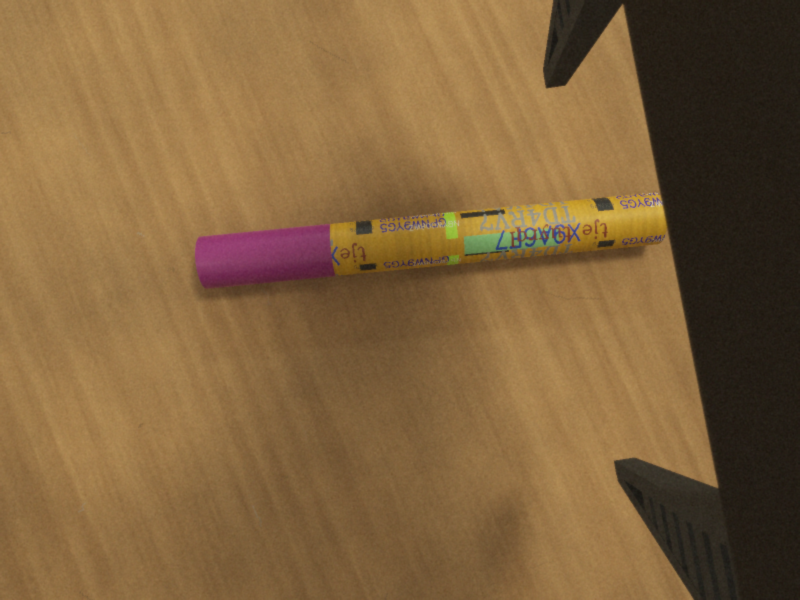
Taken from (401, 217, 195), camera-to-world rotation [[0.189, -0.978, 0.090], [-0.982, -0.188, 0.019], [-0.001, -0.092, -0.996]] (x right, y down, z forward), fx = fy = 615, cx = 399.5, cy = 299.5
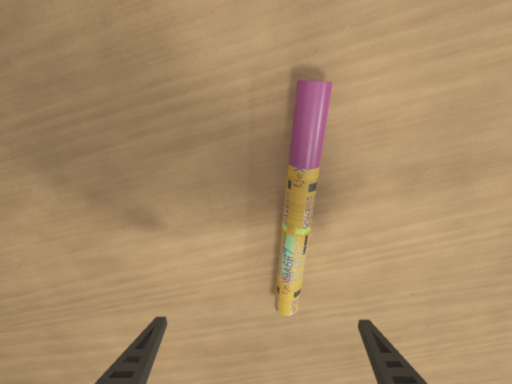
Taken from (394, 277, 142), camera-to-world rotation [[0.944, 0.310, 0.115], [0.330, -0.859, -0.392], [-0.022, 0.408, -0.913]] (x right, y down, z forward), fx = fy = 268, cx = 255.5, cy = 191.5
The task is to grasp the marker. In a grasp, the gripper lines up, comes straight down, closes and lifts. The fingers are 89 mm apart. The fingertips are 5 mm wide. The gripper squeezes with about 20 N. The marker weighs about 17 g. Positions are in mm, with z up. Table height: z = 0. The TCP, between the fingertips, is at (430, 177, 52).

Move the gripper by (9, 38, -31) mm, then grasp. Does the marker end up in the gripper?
No

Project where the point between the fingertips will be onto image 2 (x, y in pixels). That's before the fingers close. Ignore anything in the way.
(302, 226)
